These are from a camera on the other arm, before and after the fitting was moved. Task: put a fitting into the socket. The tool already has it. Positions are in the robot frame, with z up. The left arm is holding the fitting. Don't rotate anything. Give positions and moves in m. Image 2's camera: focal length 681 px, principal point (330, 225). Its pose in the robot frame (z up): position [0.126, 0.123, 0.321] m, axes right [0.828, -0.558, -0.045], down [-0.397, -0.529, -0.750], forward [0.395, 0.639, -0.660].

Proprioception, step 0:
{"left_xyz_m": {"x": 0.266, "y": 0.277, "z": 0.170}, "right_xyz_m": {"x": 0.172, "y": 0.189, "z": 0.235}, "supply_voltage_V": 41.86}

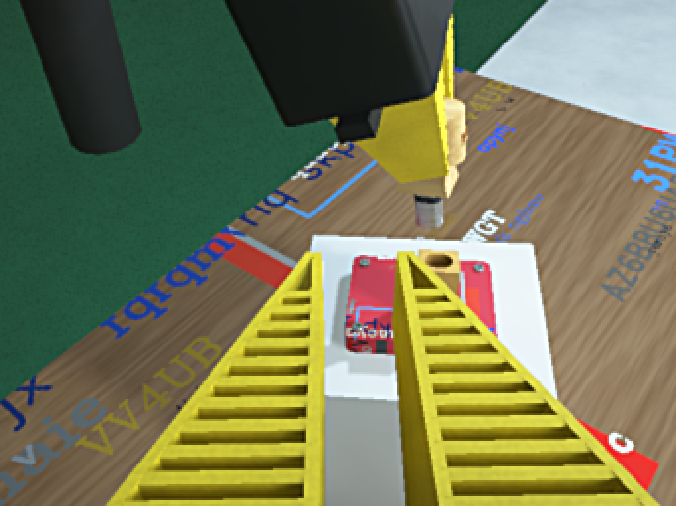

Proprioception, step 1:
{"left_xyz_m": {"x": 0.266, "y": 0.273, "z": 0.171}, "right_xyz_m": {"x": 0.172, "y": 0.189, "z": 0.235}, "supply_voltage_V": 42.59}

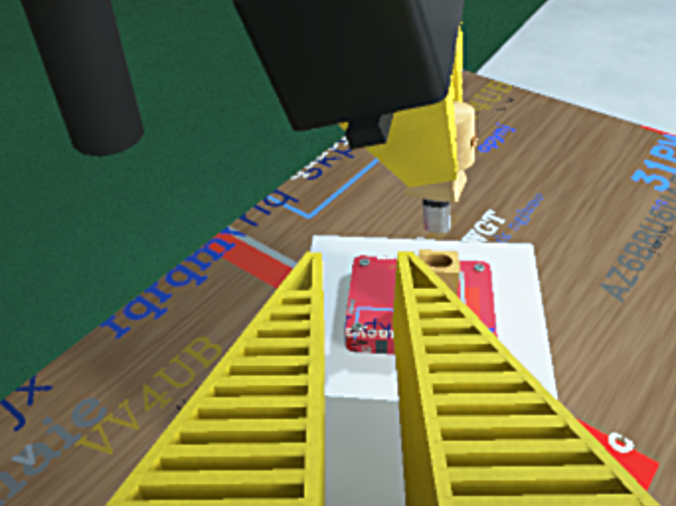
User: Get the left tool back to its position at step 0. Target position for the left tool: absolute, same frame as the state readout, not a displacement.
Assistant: {"x": 0.266, "y": 0.277, "z": 0.170}

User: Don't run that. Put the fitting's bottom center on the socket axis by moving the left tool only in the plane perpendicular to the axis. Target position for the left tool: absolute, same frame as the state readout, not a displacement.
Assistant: {"x": 0.262, "y": 0.267, "z": 0.171}
